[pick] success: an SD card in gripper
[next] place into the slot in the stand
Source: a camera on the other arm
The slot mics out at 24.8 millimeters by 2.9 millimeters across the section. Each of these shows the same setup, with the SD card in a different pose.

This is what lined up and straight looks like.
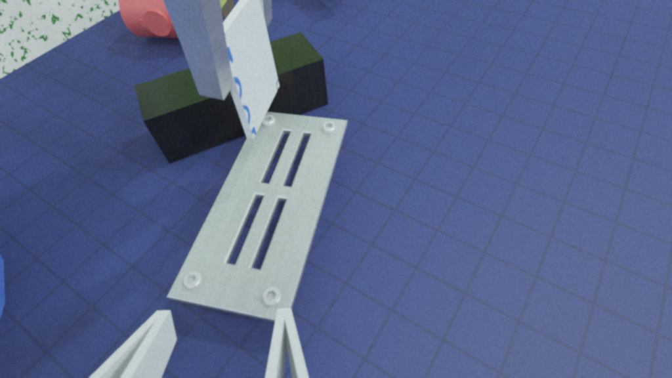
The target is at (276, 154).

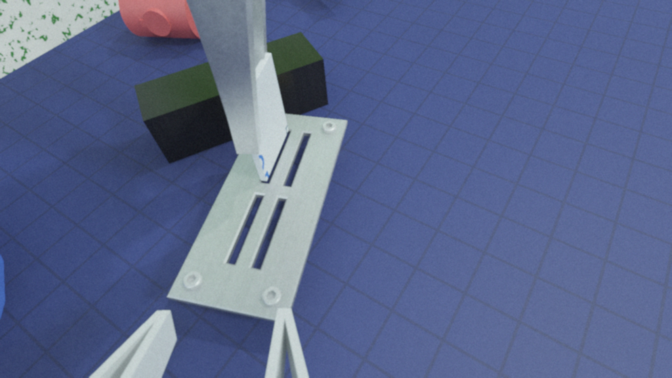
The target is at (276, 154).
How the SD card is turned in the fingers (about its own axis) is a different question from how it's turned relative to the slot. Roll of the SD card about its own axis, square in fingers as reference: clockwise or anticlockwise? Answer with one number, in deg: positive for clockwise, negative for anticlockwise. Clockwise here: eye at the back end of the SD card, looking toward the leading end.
14
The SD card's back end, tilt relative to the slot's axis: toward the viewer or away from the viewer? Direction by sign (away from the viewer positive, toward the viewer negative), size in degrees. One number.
0
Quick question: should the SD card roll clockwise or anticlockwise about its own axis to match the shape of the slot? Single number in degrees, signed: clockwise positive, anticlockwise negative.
0
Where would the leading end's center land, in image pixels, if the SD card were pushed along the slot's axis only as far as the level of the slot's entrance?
(275, 154)
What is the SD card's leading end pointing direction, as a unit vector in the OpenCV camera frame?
[0.07, 0.61, 0.79]

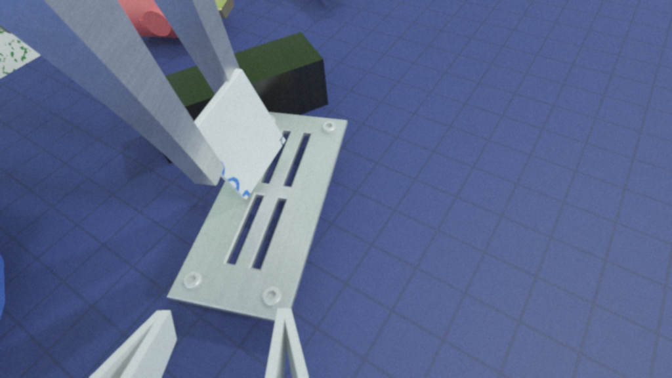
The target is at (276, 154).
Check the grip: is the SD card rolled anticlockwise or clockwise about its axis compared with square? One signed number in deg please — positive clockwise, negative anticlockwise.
17
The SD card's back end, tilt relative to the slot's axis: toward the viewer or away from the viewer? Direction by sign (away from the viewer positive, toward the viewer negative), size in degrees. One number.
-2
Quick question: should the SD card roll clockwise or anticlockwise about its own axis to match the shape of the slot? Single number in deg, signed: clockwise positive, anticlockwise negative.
-17
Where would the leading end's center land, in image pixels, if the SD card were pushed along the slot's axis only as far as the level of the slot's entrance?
(266, 175)
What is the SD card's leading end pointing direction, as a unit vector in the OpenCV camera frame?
[0.27, 0.50, 0.82]

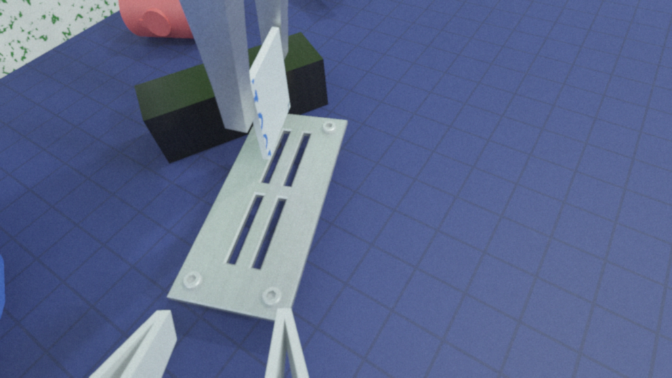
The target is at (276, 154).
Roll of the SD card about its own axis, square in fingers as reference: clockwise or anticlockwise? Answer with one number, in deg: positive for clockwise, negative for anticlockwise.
0
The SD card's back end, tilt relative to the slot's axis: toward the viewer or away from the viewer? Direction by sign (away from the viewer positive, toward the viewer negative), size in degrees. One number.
-6
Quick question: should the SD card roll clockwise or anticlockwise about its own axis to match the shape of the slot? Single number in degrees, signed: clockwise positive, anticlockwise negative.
0
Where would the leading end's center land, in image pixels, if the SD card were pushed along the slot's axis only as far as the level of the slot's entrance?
(280, 145)
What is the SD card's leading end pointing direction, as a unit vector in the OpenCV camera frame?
[0.01, 0.54, 0.84]

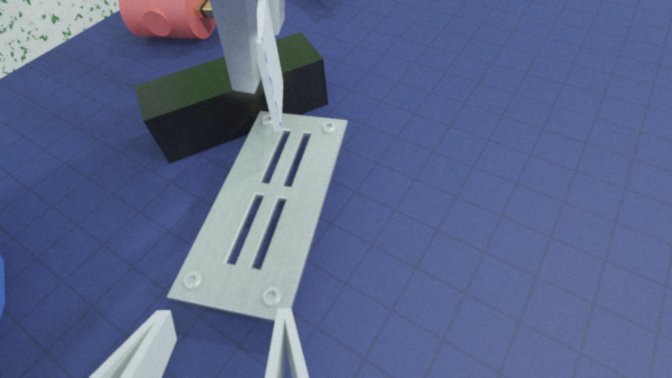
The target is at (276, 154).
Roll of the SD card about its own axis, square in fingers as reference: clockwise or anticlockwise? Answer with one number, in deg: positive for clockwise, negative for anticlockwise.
-12
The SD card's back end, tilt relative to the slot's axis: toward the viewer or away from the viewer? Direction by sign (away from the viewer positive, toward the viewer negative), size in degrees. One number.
-3
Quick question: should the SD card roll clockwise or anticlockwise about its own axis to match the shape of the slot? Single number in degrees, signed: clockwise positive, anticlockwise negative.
16
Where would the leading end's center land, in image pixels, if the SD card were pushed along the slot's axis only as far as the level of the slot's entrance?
(285, 134)
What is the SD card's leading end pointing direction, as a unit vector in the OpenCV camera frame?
[0.04, 0.58, 0.81]

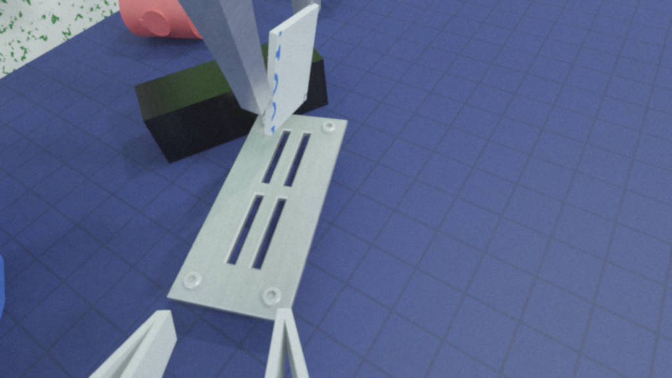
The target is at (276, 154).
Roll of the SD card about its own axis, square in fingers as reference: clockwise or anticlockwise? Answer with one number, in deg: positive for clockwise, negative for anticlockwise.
3
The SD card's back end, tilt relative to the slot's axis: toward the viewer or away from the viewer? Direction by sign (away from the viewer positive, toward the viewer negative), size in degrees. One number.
3
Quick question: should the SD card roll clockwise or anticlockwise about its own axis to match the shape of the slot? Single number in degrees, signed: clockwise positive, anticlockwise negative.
-11
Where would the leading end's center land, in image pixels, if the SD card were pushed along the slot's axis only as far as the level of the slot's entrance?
(293, 146)
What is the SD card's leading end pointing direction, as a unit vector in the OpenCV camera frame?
[-0.17, 0.69, 0.71]
